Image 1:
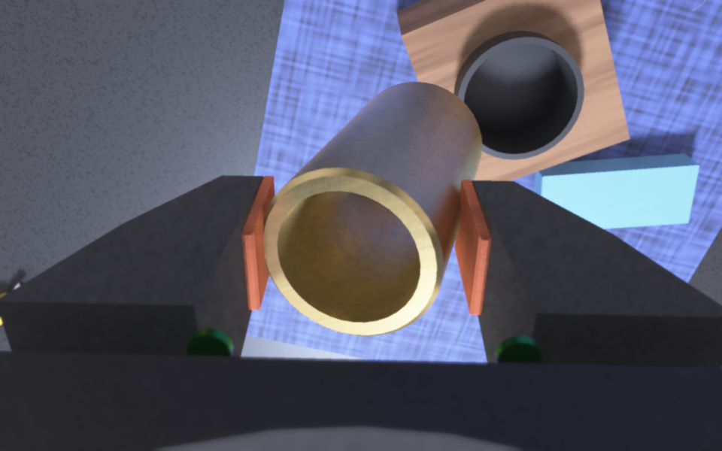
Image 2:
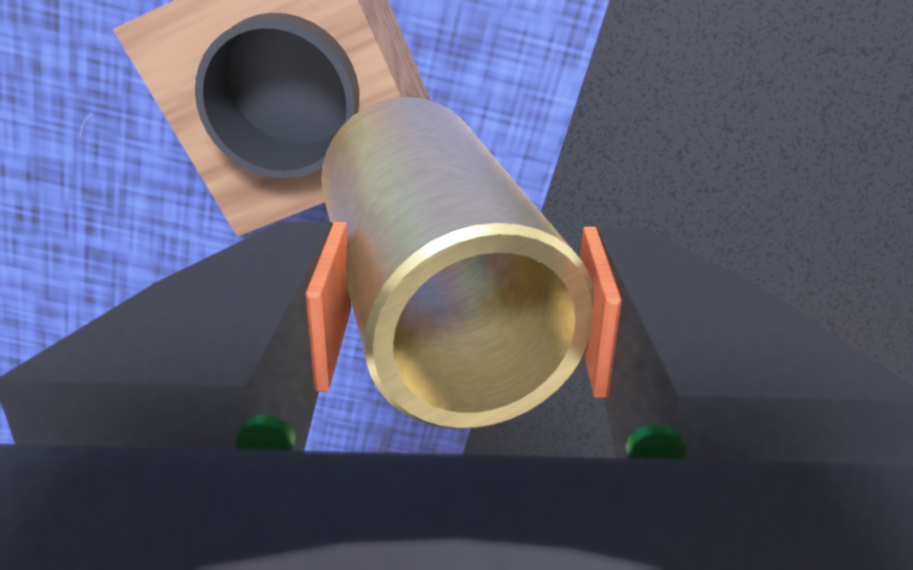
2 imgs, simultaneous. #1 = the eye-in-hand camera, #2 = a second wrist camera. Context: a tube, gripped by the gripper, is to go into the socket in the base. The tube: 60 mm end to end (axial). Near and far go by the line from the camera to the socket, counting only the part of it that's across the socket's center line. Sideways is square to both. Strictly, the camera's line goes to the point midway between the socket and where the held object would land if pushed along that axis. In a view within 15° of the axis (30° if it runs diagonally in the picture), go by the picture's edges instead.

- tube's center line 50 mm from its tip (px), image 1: [362, 234]
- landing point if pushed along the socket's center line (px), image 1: [407, 93]
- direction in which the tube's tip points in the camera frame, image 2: [-0.24, -0.48, 0.84]
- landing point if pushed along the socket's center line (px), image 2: [418, 112]
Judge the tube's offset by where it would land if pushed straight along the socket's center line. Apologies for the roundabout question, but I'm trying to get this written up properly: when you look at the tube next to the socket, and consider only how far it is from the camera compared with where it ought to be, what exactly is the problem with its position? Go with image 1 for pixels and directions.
It's too close to the camera
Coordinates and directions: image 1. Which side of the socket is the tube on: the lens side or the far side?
the lens side
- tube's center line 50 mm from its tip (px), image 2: [467, 301]
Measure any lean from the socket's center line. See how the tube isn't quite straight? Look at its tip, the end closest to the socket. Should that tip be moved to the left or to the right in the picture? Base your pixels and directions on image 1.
Left
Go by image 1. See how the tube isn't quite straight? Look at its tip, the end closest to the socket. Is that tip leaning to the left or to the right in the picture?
Right
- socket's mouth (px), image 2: [274, 102]
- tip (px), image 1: [416, 146]
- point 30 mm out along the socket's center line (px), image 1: [543, 132]
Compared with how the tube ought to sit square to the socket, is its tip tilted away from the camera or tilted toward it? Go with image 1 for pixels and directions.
Away from the camera
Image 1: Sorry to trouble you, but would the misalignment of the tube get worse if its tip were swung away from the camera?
Yes
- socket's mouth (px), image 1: [520, 101]
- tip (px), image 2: [403, 178]
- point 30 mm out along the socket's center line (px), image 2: [244, 138]
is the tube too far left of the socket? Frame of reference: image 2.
no
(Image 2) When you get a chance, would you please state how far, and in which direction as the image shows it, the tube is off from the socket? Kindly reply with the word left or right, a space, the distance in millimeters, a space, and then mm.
right 32.7 mm
